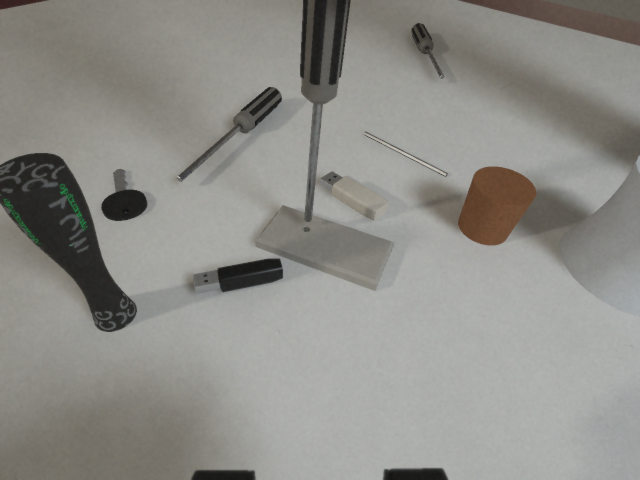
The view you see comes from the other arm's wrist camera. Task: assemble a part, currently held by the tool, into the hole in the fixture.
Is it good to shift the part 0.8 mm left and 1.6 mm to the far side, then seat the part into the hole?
Not yet. That move goes the wrong way. Tilt the part's top 2 degrees left, pivoting on its tip. Roll it 3 degrees counterclockwise, as seen from its top. Shift the part 0.8 mm left and 1.6 mm to the near side. Then push it straight in.
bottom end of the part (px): [308, 219]
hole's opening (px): [306, 228]
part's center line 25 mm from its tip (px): [310, 185]
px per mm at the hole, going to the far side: 1.2
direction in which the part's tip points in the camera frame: [-0.08, 0.67, 0.74]
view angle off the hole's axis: 45 degrees
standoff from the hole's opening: 5.6 mm
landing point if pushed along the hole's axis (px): [307, 226]
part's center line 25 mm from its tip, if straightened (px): [309, 184]
